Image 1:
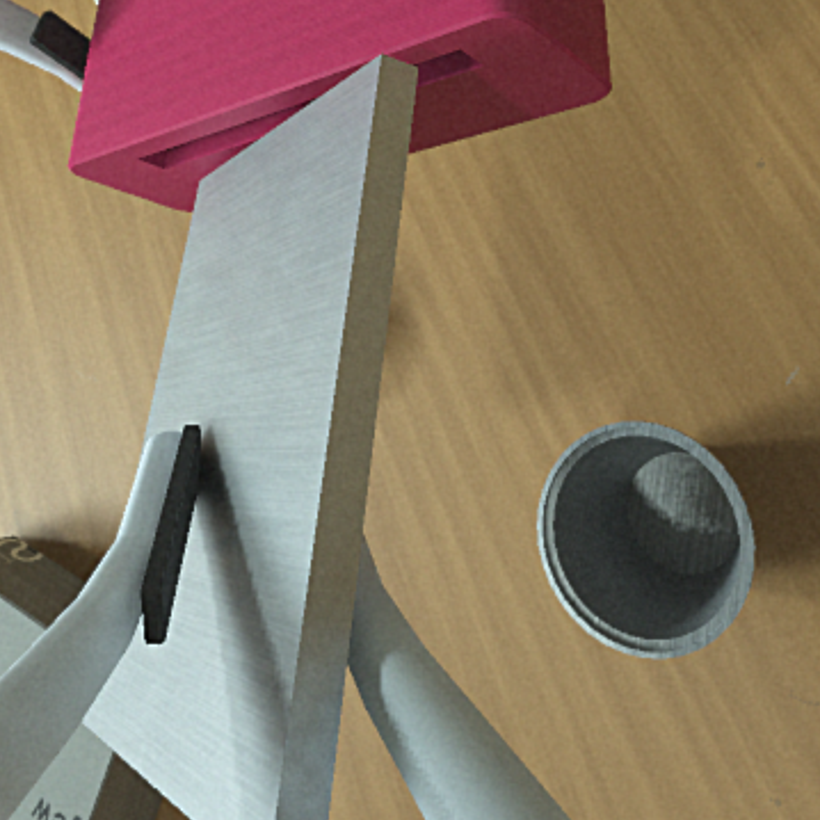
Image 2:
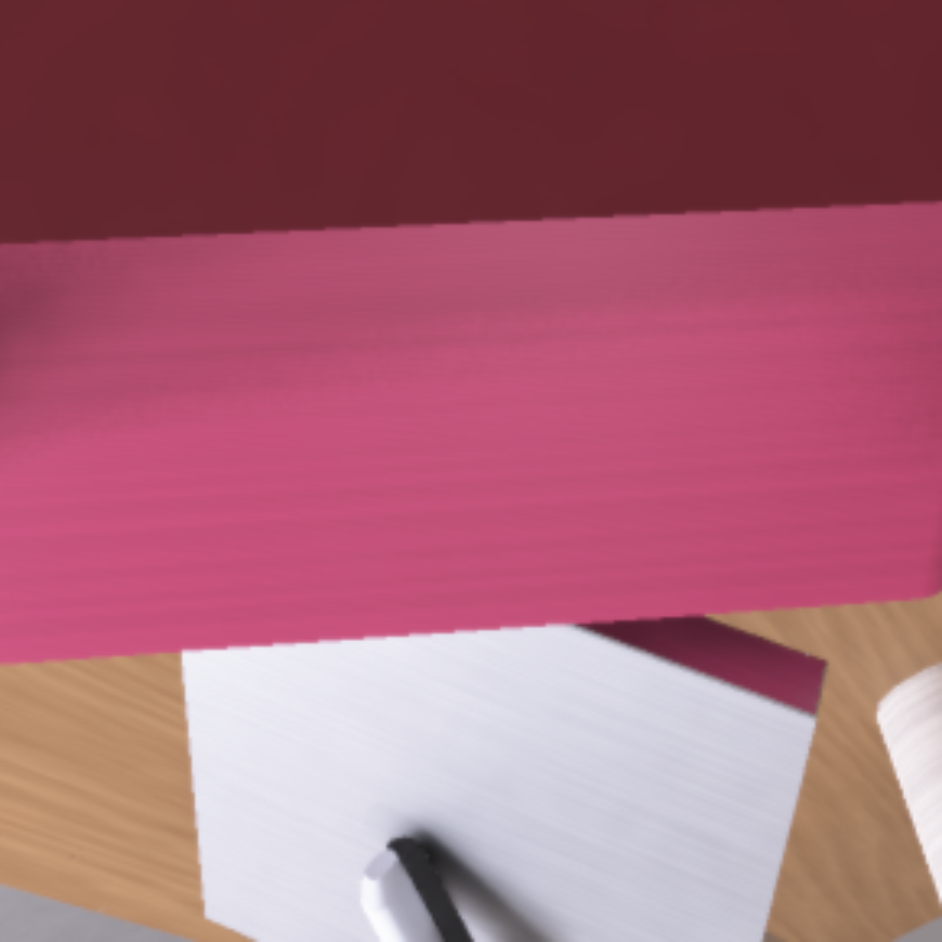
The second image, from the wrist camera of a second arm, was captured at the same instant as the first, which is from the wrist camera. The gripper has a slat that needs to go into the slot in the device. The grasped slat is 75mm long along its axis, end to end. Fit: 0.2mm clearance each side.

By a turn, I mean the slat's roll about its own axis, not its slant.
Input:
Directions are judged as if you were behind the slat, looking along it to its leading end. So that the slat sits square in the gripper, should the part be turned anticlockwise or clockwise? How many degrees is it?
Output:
anticlockwise, 28°
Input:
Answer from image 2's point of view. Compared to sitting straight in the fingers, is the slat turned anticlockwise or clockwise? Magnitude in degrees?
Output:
anticlockwise, 28°
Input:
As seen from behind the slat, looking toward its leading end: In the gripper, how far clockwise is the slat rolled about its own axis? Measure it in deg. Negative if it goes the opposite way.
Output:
28
